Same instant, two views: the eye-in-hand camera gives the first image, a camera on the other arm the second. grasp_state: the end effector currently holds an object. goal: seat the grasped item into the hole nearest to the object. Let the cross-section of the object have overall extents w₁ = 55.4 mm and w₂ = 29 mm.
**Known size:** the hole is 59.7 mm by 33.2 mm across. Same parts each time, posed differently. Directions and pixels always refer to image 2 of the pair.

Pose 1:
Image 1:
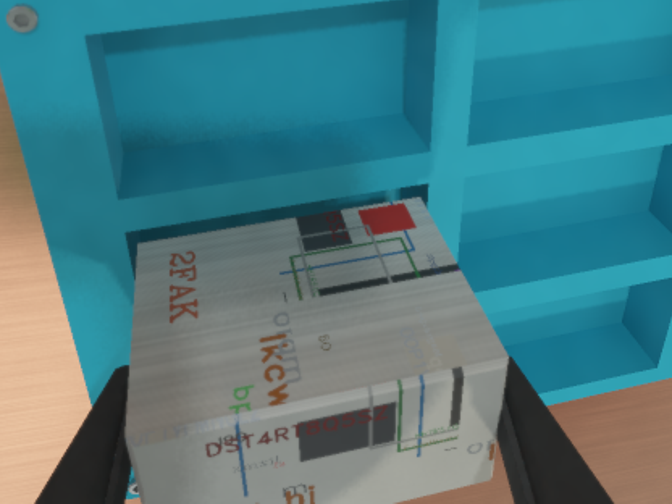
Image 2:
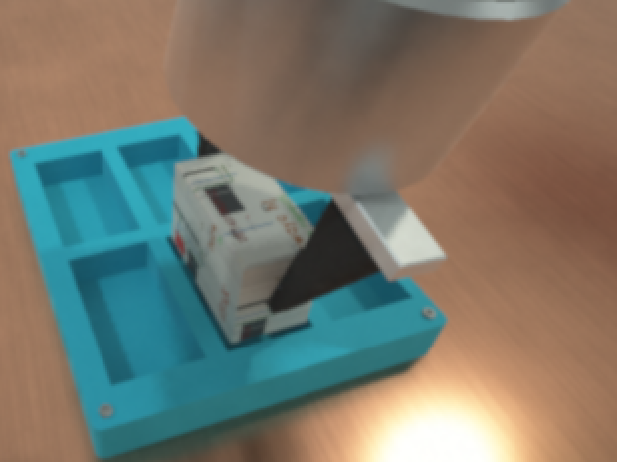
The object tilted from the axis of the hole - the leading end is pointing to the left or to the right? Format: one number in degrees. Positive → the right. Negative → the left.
0.1
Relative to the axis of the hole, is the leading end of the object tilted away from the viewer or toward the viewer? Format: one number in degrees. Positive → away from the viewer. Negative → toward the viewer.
0.1
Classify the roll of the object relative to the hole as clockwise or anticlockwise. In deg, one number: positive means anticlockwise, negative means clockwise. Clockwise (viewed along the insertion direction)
0.0

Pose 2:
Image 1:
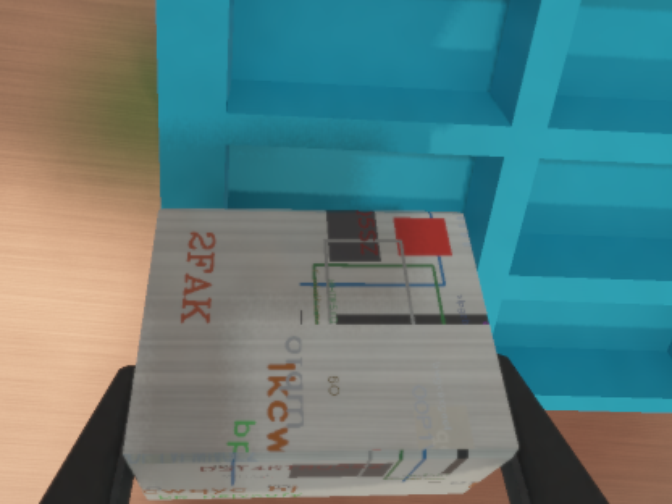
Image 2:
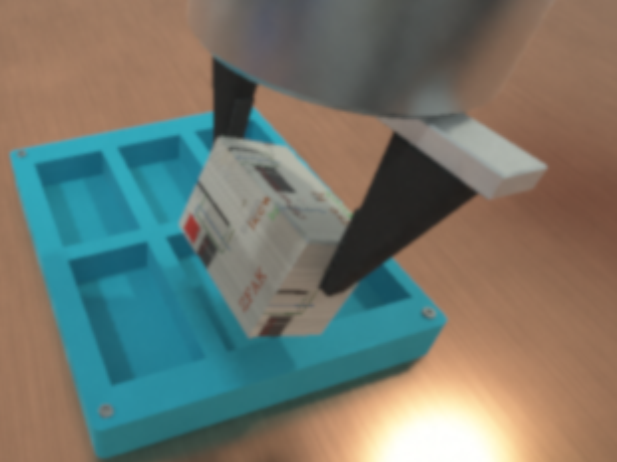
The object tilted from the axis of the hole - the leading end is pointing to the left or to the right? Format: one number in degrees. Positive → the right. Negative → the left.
-16.4
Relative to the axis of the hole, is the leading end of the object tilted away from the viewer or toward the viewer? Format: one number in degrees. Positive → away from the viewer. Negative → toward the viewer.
-13.3
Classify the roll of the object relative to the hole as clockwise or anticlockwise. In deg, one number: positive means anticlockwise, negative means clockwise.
0.2

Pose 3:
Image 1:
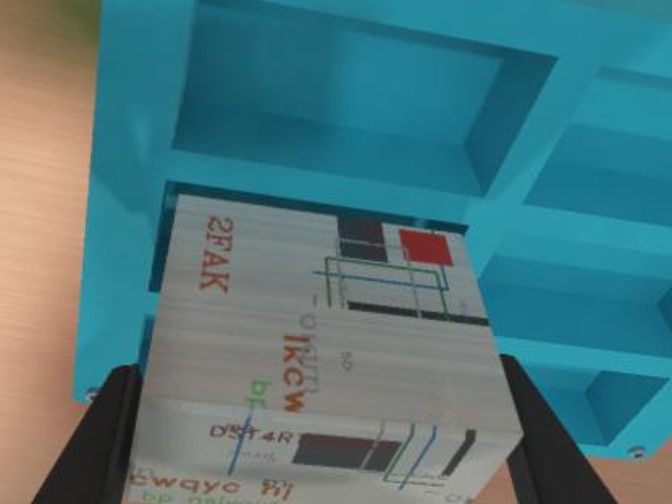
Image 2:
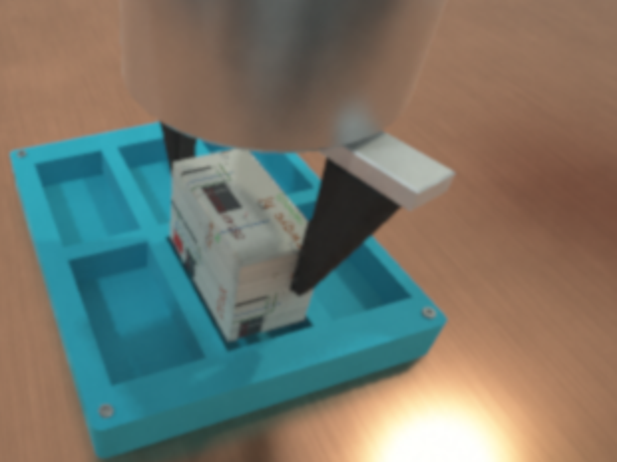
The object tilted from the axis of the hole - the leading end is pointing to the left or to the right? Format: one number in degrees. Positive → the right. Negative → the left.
0.2
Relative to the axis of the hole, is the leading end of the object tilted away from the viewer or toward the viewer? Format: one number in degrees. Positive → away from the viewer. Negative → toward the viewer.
-0.3
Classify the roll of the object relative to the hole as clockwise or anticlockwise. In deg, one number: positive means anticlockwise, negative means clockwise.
0.0
